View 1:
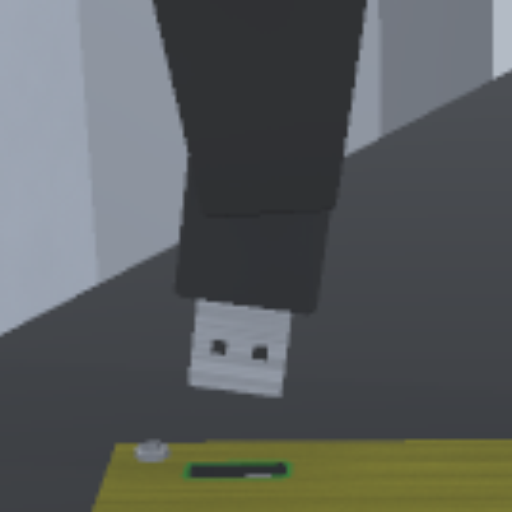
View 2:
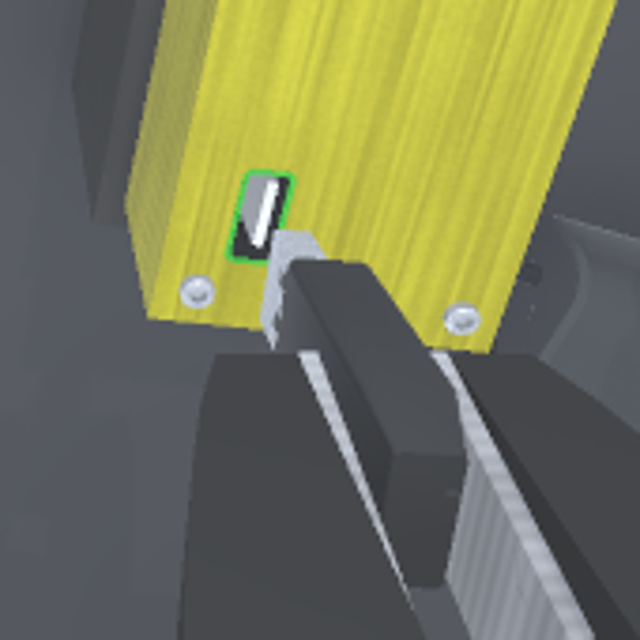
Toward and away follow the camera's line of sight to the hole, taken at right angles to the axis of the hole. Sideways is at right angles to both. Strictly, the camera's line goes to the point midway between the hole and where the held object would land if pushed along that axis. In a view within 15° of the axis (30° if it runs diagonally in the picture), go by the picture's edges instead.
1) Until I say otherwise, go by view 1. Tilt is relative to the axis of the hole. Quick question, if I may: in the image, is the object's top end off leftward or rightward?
It is off 9° rightward.
